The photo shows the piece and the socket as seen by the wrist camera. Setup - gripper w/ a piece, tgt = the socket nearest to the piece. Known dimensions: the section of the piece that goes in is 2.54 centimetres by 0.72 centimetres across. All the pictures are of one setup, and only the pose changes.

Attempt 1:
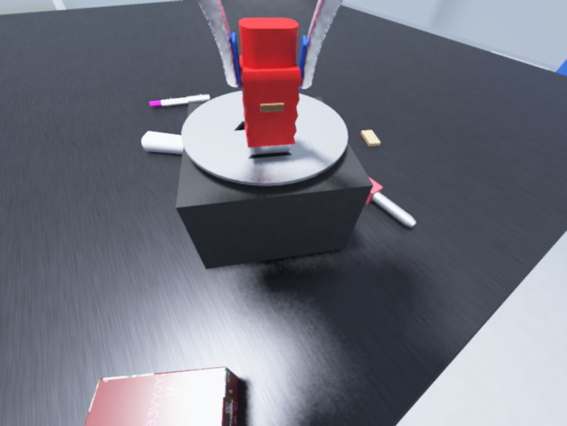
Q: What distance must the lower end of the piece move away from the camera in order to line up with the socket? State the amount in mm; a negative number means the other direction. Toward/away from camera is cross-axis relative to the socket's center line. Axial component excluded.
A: 0

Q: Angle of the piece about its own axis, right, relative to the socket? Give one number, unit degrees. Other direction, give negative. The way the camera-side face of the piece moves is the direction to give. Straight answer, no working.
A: 0

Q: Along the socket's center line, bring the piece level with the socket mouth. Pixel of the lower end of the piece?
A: x=269, y=152

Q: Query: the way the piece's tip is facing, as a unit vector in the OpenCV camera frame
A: [-0.04, 0.63, 0.78]

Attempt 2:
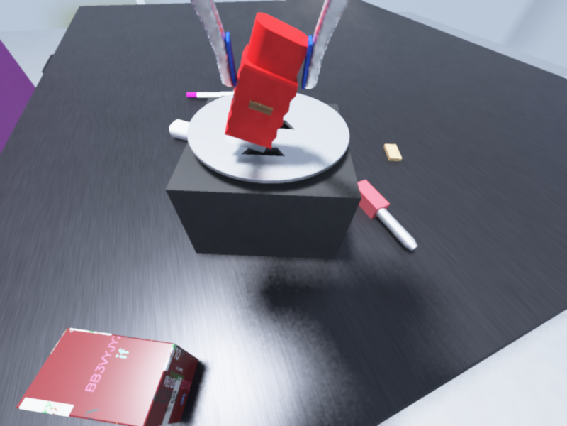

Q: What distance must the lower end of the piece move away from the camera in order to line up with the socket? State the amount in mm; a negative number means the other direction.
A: 0

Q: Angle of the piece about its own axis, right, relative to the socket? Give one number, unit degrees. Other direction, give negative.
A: 3

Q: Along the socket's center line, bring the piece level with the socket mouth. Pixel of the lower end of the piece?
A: x=246, y=151

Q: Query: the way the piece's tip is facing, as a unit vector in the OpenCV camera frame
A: [-0.38, 0.53, 0.76]

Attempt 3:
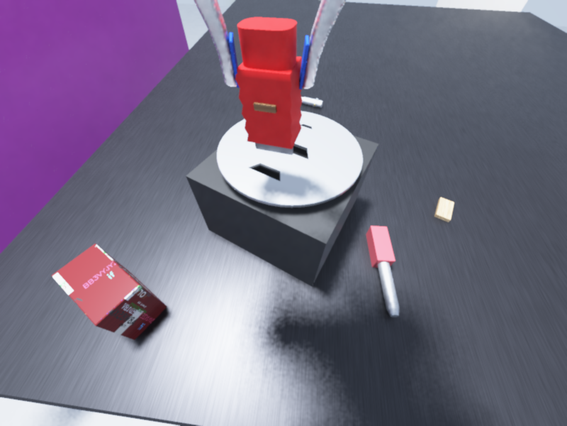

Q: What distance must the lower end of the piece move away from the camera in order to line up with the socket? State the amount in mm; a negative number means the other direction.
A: 9

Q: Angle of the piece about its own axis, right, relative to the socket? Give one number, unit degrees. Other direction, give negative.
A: 12

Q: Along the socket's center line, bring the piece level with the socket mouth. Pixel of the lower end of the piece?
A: x=276, y=179

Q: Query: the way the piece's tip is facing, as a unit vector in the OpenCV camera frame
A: [0.03, 0.61, 0.79]

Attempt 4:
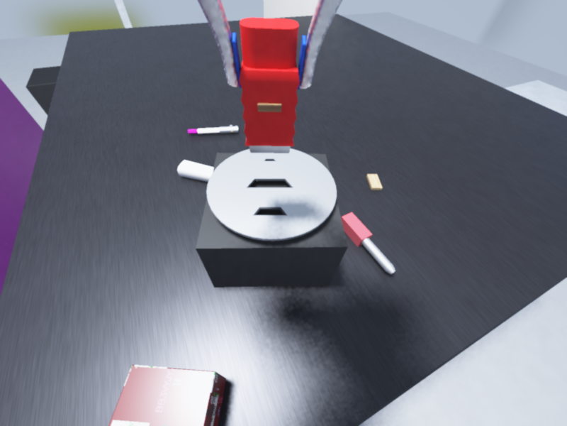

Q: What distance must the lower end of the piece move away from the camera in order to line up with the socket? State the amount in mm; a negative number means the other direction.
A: 0

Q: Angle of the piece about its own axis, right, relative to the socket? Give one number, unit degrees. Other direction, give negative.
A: 0

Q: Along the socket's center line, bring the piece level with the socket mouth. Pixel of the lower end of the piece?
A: x=270, y=211

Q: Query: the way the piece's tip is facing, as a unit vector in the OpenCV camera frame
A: [-0.04, 0.63, 0.78]
